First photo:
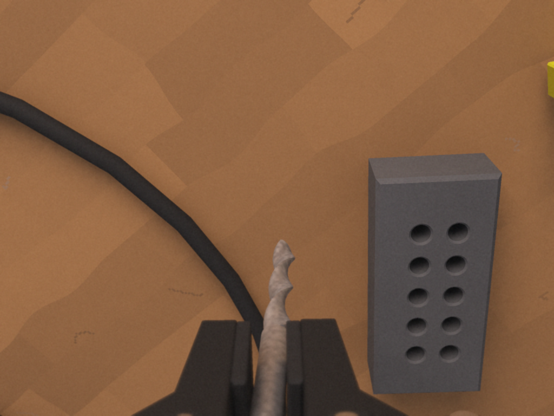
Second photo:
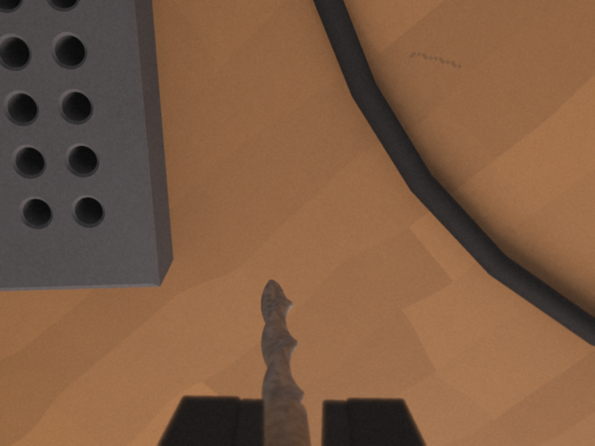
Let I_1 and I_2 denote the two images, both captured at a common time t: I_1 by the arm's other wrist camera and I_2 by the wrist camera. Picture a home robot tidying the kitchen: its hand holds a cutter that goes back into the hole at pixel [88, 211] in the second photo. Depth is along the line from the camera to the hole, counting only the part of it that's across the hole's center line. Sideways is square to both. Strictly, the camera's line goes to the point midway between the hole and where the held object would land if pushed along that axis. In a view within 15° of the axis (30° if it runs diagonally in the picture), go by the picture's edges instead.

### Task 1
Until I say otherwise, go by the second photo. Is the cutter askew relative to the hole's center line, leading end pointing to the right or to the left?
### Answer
left
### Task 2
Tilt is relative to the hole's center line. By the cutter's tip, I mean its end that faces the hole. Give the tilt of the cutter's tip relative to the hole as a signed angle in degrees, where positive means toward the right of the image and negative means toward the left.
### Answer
-3°
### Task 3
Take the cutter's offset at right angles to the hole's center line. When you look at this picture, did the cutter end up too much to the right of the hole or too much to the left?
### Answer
right
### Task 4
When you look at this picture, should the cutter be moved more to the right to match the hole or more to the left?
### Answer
left
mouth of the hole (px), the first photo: (421, 234)
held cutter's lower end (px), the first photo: (285, 248)
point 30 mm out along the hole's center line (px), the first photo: (445, 289)
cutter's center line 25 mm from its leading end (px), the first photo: (279, 302)
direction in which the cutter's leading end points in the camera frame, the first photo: [0.06, -0.39, 0.92]
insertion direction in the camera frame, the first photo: [0.02, -0.41, 0.91]
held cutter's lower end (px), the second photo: (276, 292)
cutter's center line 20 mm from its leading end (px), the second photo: (280, 347)
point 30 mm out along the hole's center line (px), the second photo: (33, 260)
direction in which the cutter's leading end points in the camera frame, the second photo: [-0.06, -0.30, 0.95]
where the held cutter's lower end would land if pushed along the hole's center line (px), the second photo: (277, 250)
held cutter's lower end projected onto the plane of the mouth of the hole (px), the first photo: (285, 210)
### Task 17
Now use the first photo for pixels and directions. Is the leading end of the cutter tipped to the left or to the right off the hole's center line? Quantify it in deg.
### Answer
2 degrees right
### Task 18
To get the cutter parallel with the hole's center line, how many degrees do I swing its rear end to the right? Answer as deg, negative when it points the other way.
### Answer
+2
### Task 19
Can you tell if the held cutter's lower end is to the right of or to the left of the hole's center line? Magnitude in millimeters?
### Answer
36.1 mm left
